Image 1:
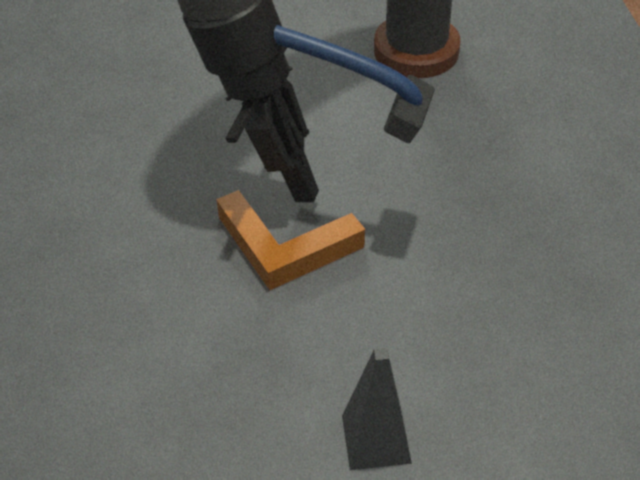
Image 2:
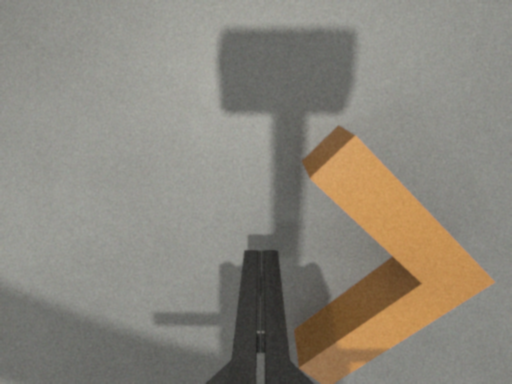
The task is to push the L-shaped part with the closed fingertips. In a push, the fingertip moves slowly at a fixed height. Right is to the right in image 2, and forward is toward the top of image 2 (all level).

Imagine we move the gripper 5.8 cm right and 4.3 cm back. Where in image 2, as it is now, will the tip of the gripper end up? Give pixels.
(369, 331)

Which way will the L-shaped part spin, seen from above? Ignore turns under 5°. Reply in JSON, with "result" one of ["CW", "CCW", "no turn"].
{"result": "CCW"}

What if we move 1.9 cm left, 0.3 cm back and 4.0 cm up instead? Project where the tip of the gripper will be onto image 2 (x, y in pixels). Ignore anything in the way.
(206, 340)

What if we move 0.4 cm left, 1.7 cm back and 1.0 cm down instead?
(253, 278)

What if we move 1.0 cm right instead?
(282, 263)
